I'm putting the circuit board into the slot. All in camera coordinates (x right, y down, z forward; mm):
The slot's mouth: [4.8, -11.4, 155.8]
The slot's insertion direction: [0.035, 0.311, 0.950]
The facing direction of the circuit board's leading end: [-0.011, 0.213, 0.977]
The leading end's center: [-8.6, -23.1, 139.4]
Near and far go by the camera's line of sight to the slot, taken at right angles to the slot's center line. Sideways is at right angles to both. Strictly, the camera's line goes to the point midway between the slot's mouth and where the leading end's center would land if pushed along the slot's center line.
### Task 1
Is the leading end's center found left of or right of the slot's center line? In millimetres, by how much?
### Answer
12.1 mm left
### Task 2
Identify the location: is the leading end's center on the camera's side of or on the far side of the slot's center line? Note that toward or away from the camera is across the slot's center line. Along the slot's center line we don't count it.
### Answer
Far side
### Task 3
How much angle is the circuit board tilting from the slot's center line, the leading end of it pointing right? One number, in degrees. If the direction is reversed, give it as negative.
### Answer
-2
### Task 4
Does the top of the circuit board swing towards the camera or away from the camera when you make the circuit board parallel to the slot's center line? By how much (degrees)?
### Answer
6 degrees away
